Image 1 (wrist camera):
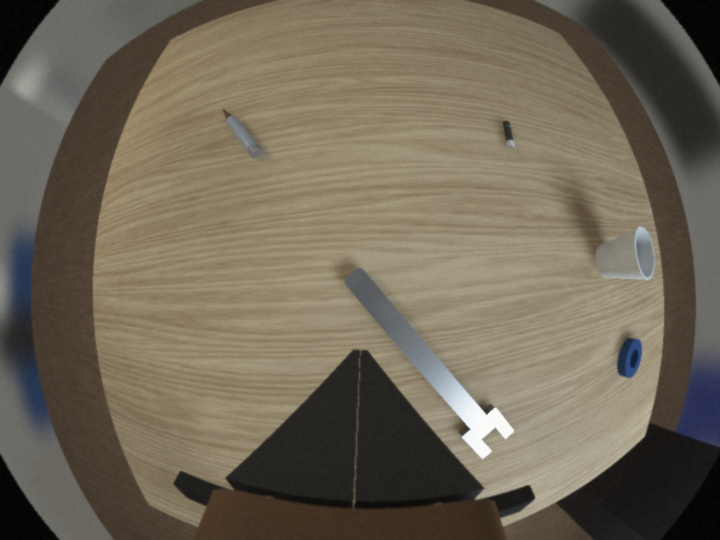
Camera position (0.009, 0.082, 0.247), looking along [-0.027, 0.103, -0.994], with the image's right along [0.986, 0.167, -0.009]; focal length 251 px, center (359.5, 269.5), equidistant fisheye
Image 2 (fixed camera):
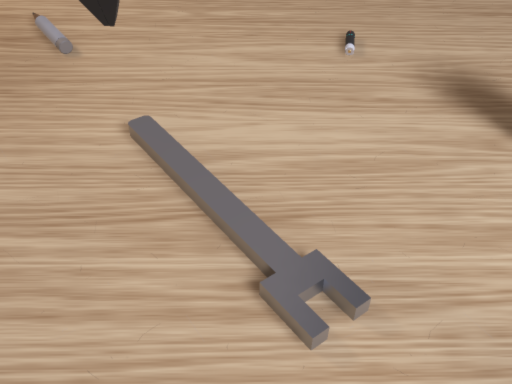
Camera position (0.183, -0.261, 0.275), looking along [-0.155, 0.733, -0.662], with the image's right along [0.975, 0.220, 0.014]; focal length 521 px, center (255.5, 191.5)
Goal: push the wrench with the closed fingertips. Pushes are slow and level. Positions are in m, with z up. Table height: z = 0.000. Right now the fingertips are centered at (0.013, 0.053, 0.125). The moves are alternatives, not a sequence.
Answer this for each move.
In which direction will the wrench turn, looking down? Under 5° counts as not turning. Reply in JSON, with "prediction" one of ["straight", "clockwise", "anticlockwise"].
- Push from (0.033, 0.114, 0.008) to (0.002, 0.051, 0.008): {"prediction": "anticlockwise"}
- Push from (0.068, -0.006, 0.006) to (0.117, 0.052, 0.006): {"prediction": "clockwise"}
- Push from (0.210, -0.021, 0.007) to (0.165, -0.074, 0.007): {"prediction": "clockwise"}
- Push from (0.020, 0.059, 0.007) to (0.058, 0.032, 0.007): {"prediction": "straight"}
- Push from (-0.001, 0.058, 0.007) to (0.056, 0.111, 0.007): {"prediction": "clockwise"}
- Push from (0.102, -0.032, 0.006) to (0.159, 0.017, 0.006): {"prediction": "anticlockwise"}
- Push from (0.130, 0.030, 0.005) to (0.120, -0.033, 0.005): {"prediction": "clockwise"}
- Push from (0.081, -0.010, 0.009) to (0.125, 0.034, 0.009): {"prediction": "clockwise"}
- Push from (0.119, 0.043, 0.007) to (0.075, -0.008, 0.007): {"prediction": "anticlockwise"}
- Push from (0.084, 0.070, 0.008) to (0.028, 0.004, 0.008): {"prediction": "anticlockwise"}
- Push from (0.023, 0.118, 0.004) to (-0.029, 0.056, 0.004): {"prediction": "anticlockwise"}
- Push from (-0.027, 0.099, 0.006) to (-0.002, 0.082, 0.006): {"prediction": "straight"}
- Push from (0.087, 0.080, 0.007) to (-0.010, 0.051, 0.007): {"prediction": "anticlockwise"}
